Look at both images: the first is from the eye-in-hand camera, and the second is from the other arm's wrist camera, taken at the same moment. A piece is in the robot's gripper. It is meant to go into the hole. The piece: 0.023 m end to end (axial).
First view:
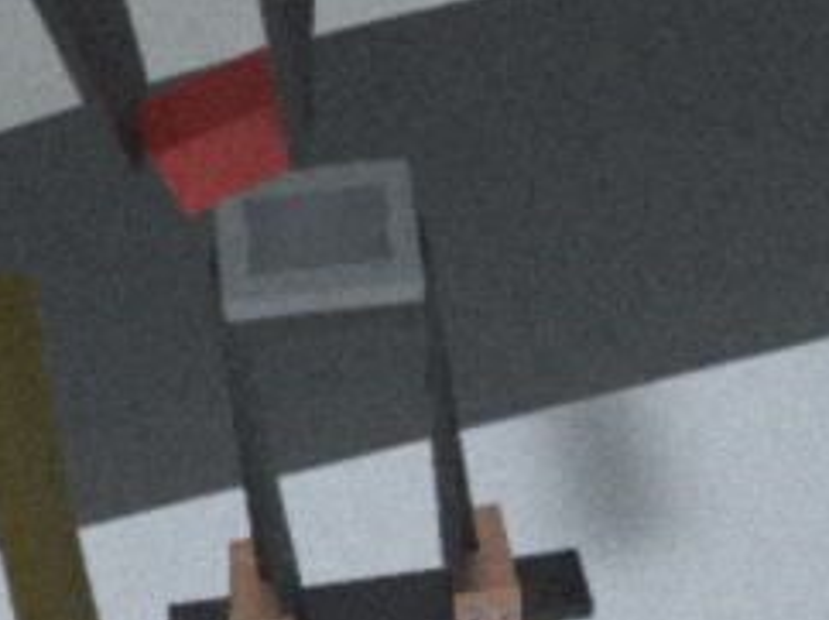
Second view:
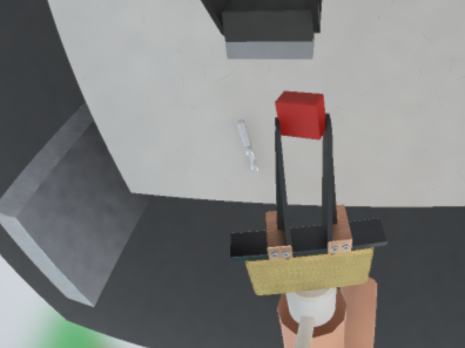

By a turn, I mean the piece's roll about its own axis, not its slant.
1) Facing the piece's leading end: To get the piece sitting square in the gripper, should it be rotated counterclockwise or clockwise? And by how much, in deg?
Counterclockwise, 26 degrees
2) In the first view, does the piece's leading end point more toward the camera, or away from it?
Away
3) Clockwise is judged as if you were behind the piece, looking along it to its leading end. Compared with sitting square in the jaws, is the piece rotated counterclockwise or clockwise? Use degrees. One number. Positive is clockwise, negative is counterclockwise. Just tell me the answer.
-26
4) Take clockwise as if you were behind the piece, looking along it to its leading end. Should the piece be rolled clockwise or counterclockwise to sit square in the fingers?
Clockwise
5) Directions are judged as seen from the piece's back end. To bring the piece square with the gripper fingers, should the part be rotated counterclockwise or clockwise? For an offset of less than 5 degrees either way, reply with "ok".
Clockwise
